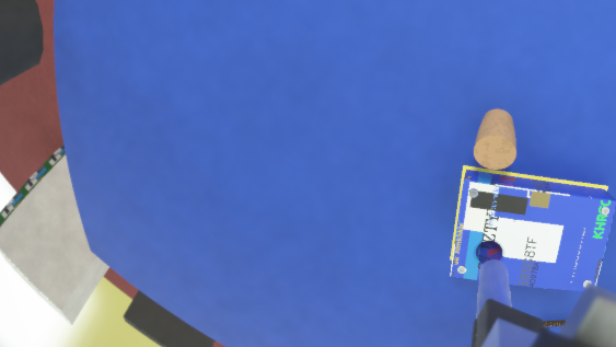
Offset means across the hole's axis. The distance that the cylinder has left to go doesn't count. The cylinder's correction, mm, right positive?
-1.9 mm

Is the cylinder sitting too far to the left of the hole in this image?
No

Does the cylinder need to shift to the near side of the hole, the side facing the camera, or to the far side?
near

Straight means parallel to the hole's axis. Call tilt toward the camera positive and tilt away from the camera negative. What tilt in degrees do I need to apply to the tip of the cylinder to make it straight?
+7°

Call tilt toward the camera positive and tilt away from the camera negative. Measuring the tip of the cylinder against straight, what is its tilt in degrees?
-7°
